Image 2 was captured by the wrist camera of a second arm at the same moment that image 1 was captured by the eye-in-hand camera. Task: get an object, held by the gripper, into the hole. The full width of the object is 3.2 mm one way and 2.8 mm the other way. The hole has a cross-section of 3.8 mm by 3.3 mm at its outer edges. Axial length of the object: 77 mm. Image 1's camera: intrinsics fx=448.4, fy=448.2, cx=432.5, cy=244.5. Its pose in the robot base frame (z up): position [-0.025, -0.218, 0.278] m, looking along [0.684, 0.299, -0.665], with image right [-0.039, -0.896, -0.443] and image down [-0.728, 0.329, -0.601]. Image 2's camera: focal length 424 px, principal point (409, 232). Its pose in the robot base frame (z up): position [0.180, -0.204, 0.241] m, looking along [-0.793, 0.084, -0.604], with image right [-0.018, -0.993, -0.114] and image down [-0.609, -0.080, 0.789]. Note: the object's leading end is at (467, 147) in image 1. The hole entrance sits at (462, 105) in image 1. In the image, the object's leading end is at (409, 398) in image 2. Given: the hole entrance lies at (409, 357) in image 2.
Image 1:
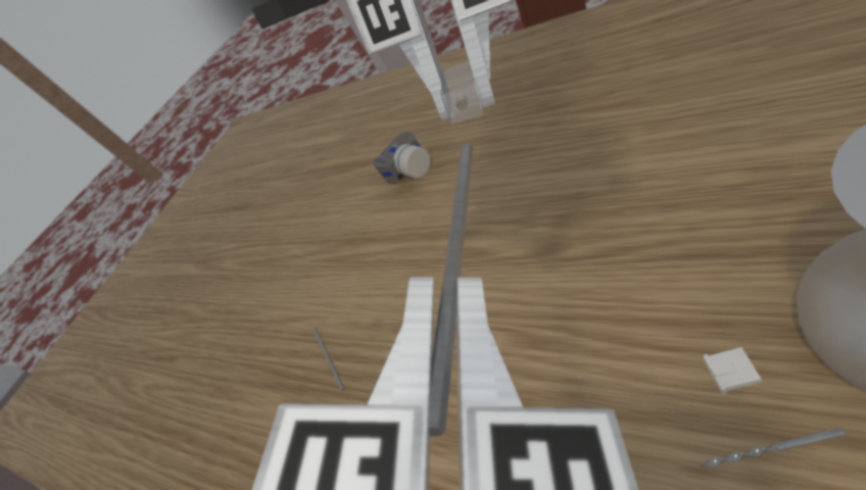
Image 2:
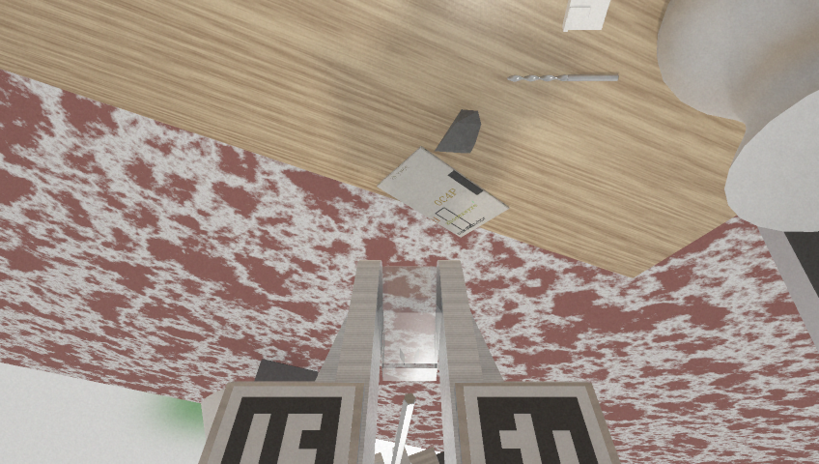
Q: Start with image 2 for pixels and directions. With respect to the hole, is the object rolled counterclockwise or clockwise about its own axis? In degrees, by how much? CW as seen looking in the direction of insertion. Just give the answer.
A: Clockwise, 12°

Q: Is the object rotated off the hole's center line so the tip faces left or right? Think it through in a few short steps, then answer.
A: Tip at (409, 398)
30 mm back along its center line: (399, 443)
If it were straight, that would be at (409, 444)
The difference has a component of 9.8 px left
At about 3.4 px/mm, that's 9.8 / 3.4 = 2.9 mm
Its tail end leans asin(2.9 / 30) = 6° that way, so its tip points right
Final answer: Right

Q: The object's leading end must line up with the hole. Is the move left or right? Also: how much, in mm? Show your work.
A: Tip at (409, 398), hole at (409, 357)
Gap along the axis ≈ 23.5 mm
Pushed straight in, it lands at (409, 347)
Its miss has a component of 0.3 px right
Scale that way ≈ 4.89 px/mm
Offset = 0.3 / 4.89 = 0.1 mm
Final answer: Left, 0.1 mm

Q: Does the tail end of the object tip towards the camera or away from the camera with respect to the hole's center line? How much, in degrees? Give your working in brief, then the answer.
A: Tip at (409, 398)
30 mm back along its center line: (399, 443)
If it were straight, that would be at (409, 444)
The difference has a component of 0.9 px away from the camera
At about 3.59 px/mm, that's 0.9 / 3.59 = 0.3 mm
Its tail end leans asin(0.3 / 30) = 1° that way, so its tip points towards the camera
Final answer: Away, 1°

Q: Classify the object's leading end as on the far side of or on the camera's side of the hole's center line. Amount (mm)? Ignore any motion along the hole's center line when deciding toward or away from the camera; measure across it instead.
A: Far side, 2.4 mm

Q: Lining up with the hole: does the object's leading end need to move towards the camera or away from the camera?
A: Towards
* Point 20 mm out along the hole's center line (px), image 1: (463, 134)
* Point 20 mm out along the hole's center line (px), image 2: (409, 402)
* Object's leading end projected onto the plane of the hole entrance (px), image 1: (464, 112)

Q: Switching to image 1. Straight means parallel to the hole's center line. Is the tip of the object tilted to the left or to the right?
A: The tip is tilted to the right.

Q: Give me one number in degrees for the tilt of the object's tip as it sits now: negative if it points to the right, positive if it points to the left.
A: -5°
